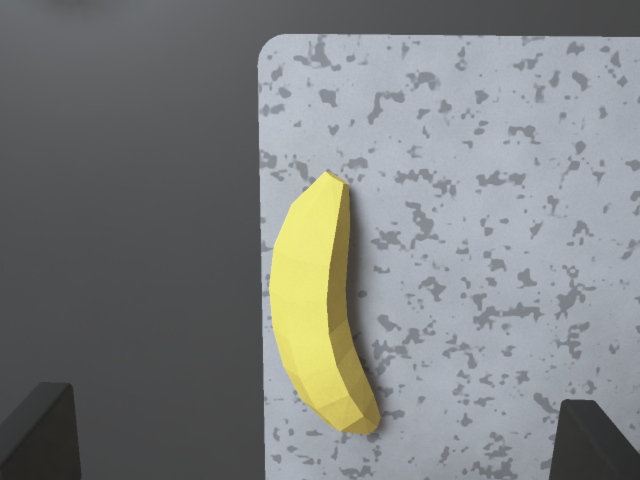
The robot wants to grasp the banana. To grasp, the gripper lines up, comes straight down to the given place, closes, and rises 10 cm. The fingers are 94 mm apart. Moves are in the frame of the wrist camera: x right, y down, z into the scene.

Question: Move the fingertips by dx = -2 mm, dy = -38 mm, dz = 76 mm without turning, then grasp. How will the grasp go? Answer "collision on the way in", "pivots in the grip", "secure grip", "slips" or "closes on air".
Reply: closes on air

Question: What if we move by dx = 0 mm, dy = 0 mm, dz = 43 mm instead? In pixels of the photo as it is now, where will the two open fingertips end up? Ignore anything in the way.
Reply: (144, 379) and (489, 390)
